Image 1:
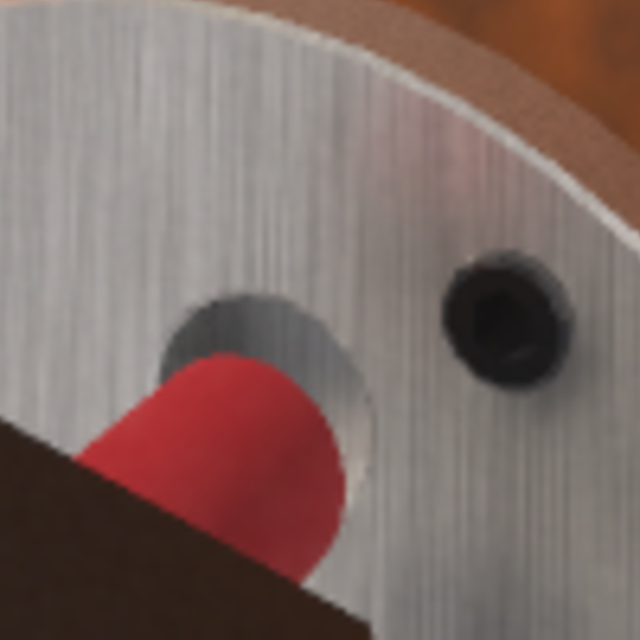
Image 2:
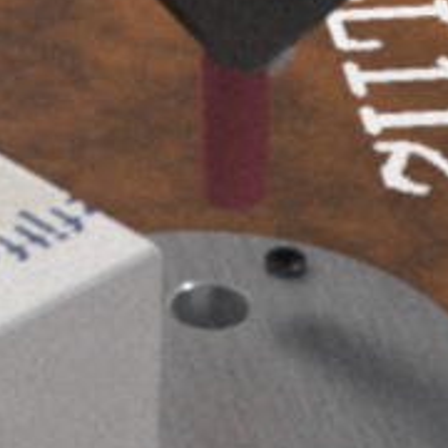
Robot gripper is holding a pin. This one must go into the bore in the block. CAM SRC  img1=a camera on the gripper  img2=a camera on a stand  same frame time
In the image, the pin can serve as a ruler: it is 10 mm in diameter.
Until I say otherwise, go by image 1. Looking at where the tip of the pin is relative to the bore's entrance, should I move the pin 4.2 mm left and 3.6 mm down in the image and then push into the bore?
Not yet. Tilt the pin's tail end 3.0 degrees down in the image, pivoting on its tip. Then make that move, and guide it straight in.
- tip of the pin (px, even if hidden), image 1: [244, 467]
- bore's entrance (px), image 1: [259, 416]
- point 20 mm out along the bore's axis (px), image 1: [134, 563]
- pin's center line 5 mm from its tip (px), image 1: [211, 500]
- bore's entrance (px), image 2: [210, 304]
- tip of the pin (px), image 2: [234, 194]
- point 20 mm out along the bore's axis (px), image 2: [213, 189]
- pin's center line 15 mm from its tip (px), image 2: [234, 104]
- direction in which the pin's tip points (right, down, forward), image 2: [0.02, 0.89, 0.45]
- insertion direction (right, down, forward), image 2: [-0.01, 0.87, 0.49]
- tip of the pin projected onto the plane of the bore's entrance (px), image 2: [231, 287]
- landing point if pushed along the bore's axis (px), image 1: [335, 357]

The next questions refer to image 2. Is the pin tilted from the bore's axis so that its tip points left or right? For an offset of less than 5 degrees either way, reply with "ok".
ok
